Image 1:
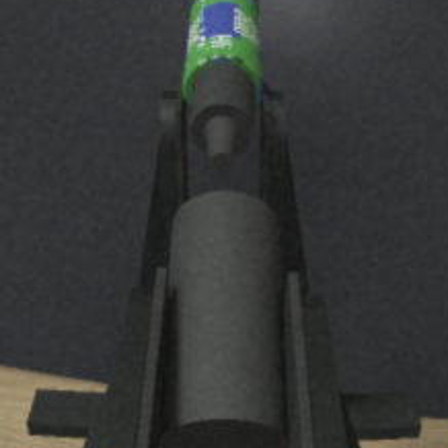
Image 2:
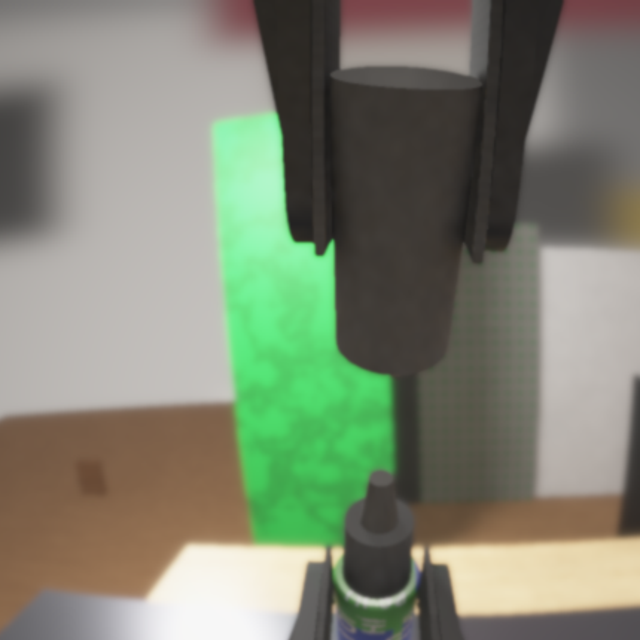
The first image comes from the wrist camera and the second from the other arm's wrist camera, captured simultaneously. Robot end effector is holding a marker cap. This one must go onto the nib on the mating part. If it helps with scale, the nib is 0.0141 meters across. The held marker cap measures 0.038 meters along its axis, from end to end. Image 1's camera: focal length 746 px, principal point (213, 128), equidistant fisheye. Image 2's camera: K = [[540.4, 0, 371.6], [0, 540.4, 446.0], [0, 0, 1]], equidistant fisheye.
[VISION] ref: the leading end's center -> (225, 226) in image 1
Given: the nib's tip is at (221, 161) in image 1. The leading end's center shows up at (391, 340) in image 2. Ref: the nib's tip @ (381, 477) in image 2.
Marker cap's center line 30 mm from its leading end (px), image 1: (224, 393)
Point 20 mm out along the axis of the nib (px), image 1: (220, 231)
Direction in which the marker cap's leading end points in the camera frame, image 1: [0.01, -0.66, 0.75]
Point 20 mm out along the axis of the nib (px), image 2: (385, 375)
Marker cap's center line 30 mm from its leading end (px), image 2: (403, 139)
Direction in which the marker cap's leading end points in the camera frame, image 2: [-0.03, 0.66, 0.75]
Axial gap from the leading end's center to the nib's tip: 23.5 mm
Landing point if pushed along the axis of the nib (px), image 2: (385, 460)
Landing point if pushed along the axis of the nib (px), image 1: (226, 143)

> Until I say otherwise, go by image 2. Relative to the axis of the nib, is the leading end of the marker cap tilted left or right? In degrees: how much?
Left, 1 degree

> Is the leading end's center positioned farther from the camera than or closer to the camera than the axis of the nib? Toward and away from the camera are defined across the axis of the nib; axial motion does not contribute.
Farther

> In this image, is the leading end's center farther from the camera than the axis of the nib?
Yes

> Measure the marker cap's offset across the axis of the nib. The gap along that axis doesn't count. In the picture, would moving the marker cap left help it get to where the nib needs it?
Yes

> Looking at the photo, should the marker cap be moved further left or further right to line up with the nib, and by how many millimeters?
Further left, 0.7 mm

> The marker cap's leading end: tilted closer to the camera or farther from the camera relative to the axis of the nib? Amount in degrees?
Farther, 8 degrees
